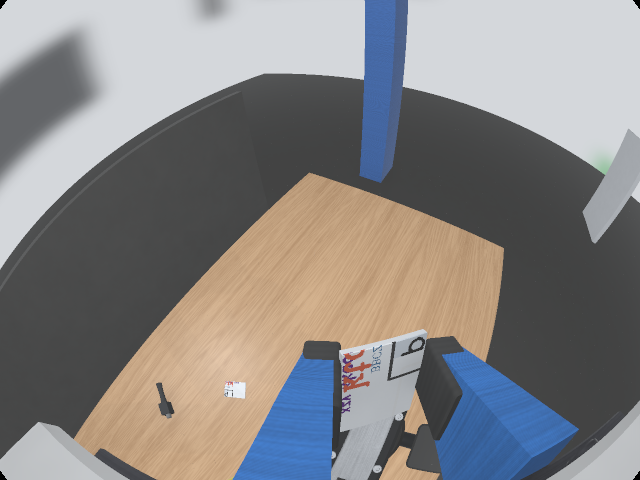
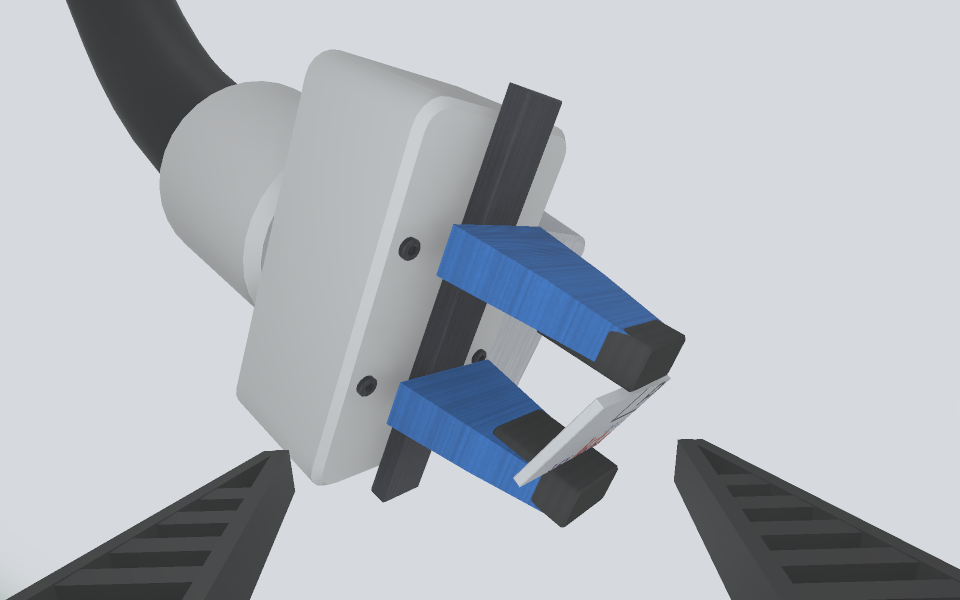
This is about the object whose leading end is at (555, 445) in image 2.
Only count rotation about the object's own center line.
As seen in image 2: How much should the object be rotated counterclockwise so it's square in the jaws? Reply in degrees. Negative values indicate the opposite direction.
18
